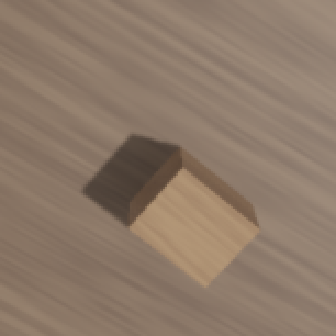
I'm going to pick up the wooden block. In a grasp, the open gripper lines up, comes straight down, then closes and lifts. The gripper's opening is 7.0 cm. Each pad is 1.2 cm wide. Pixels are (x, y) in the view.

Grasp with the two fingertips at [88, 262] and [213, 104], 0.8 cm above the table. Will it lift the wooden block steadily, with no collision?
Yes.
